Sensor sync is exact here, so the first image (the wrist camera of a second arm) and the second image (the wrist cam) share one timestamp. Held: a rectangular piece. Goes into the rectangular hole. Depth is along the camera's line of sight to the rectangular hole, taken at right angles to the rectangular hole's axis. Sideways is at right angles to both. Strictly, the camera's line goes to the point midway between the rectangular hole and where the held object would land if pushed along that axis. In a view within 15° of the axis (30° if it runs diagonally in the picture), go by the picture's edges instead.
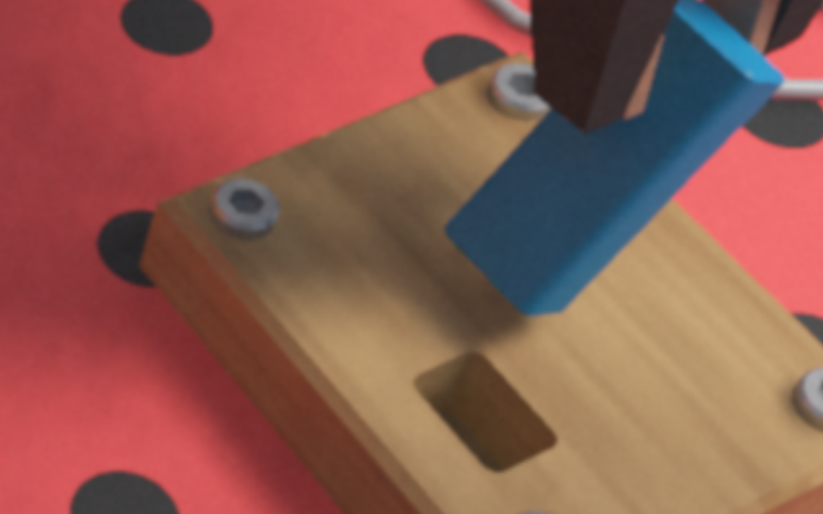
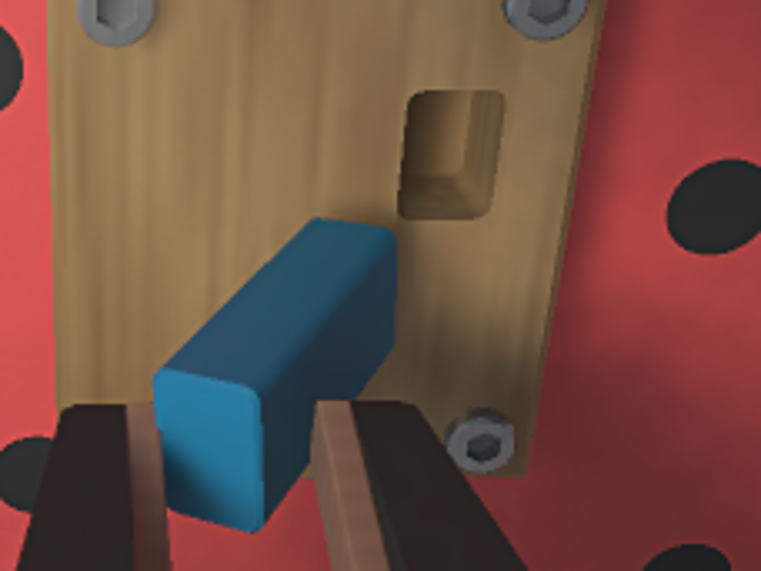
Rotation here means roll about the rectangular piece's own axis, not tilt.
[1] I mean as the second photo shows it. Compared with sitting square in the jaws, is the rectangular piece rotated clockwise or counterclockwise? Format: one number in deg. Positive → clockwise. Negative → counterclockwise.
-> -4
